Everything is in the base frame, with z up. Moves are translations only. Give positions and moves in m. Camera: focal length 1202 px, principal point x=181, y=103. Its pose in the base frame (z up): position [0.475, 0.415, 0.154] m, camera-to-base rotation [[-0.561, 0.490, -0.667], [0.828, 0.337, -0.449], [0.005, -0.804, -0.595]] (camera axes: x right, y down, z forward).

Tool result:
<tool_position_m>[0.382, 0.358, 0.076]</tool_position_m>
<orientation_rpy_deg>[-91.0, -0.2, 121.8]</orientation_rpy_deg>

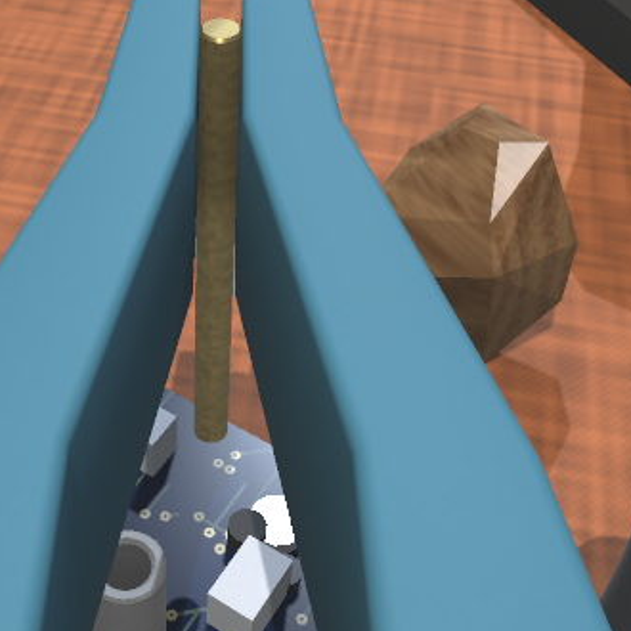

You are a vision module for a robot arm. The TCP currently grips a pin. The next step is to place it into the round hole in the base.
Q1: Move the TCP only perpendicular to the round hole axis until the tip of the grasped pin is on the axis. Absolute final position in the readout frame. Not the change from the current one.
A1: [0.403, 0.359, 0.076]
